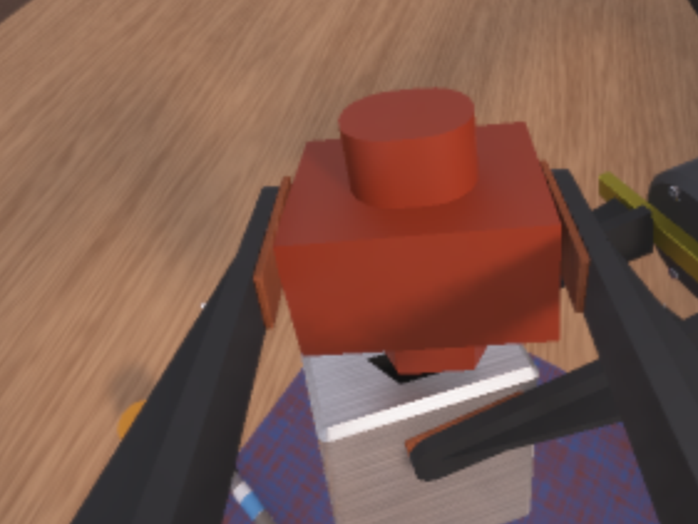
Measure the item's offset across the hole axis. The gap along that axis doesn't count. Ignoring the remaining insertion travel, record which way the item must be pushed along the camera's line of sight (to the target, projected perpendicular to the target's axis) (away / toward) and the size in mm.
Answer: Away, 5.8 mm
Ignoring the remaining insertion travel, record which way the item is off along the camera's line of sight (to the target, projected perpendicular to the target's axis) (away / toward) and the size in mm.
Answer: Toward, 5.8 mm
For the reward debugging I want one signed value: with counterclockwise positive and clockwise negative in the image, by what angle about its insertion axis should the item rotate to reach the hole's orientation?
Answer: 18.5°
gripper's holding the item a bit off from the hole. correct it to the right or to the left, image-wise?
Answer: to the left
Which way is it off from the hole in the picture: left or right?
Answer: Right
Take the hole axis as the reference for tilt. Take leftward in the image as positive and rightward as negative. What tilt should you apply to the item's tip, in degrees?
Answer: 3.0°
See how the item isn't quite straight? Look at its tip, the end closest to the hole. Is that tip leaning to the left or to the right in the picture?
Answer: Right
